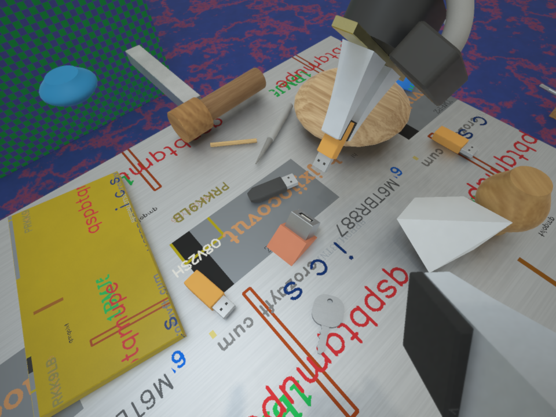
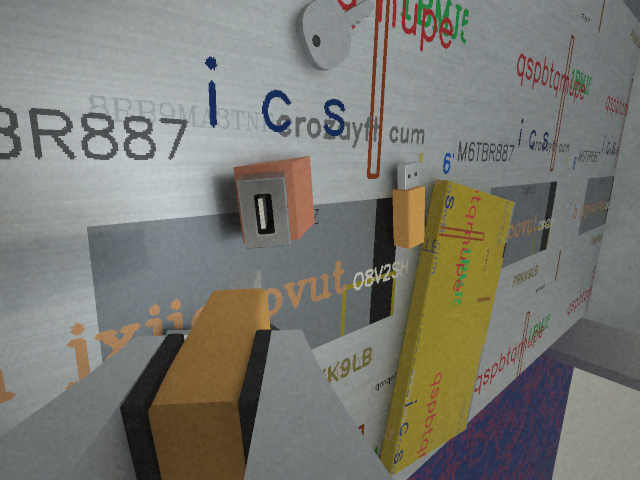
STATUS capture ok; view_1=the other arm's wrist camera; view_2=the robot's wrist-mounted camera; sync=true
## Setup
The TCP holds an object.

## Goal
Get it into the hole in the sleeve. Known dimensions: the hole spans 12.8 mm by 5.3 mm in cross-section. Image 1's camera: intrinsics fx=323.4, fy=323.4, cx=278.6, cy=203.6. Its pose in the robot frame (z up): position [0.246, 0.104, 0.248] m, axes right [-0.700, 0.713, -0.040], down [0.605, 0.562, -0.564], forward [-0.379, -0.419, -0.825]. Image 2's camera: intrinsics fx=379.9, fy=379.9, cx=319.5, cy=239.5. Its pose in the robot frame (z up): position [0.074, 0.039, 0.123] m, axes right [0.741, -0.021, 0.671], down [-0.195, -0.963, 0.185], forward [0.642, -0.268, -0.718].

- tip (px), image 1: x=319, y=168
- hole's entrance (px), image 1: x=306, y=216
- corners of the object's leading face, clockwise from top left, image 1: x=312, y=164, x=314, y=164, x=326, y=172, x=324, y=172
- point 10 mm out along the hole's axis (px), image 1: x=311, y=206
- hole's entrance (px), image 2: x=264, y=214
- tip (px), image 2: x=252, y=294
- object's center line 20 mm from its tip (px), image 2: x=234, y=347
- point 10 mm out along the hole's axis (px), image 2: x=262, y=222
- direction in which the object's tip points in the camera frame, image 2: [-0.03, -0.30, 0.95]
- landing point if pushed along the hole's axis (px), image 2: x=263, y=239
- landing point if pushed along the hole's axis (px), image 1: x=298, y=211

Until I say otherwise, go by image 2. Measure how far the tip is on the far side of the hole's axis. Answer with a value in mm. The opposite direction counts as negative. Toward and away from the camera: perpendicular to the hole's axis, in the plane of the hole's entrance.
8.1

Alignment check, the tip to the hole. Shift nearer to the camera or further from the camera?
nearer

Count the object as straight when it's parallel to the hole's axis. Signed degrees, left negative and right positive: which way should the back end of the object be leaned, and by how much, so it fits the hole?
+3°

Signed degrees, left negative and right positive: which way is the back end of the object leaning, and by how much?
-3°

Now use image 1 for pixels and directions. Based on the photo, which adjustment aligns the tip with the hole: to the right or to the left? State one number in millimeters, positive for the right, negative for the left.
7.2
